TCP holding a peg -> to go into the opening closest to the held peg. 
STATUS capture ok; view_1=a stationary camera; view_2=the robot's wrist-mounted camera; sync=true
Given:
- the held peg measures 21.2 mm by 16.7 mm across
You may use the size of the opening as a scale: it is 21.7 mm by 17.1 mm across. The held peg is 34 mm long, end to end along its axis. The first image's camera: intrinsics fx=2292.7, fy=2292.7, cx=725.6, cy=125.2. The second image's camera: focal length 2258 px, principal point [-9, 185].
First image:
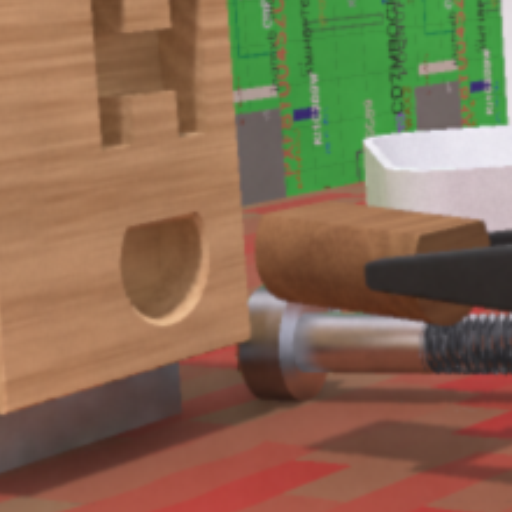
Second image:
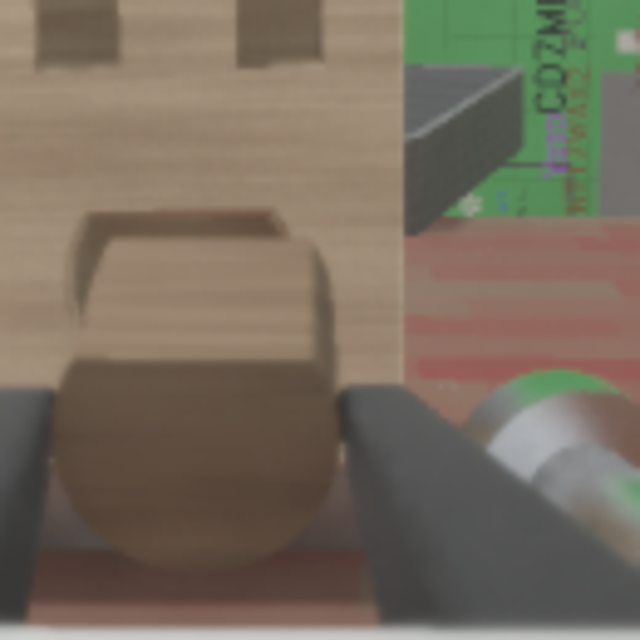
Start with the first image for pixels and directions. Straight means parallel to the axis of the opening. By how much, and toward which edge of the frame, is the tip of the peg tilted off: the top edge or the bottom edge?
5° toward the top edge

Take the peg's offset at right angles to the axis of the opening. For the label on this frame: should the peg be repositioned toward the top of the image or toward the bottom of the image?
Bottom

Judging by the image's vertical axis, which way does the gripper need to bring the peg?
Down

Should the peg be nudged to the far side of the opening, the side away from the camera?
No

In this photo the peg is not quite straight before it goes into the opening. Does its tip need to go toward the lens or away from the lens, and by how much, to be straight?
Toward the lens, 2°
